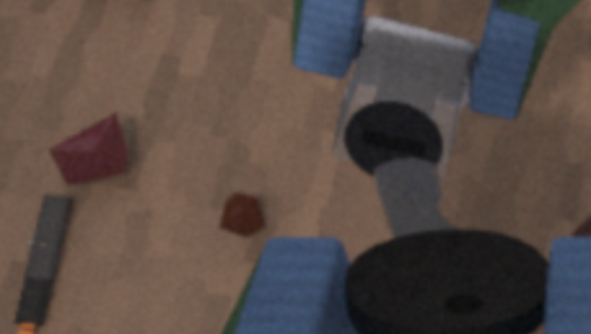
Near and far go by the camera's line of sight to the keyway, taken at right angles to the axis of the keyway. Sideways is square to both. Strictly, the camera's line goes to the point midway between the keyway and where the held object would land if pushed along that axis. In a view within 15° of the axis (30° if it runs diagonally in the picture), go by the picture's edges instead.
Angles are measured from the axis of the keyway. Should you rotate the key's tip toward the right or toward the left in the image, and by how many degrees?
Toward the right, 13°
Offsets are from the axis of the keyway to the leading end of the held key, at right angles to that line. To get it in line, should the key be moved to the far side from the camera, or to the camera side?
To the far side from the camera, 3.9 mm.
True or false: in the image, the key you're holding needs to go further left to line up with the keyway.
True
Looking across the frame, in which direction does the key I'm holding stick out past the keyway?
To the right.
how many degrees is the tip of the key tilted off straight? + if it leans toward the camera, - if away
-15°
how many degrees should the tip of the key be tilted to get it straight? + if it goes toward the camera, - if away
+15°
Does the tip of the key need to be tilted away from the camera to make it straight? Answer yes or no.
no
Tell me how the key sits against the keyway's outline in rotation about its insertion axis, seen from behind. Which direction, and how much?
Counterclockwise, 12 degrees
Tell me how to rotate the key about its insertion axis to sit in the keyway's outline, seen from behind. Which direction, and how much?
Clockwise, 12 degrees
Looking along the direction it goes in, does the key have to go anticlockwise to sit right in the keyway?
No
